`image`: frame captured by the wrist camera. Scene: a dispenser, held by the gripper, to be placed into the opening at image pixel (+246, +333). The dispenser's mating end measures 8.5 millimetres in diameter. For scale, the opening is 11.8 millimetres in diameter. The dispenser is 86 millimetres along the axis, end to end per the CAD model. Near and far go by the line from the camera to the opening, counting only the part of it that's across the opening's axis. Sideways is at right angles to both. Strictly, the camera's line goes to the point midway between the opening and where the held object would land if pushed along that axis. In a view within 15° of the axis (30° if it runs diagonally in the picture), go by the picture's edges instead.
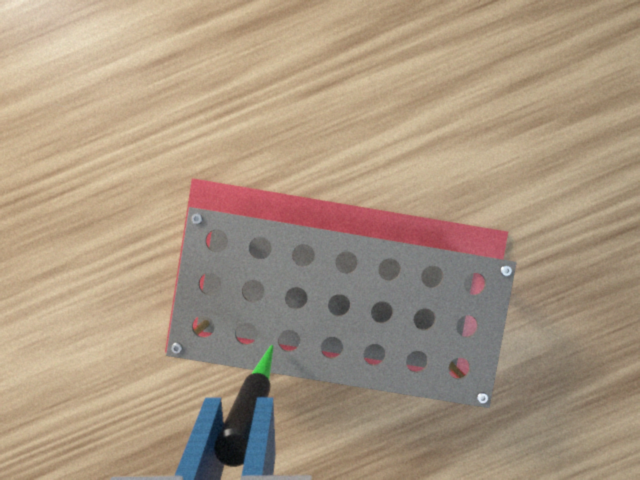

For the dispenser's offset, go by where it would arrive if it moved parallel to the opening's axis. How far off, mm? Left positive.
-15 mm
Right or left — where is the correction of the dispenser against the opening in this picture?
Left
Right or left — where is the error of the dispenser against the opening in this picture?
Right
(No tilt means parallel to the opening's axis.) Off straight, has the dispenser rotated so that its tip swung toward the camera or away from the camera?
Away from the camera
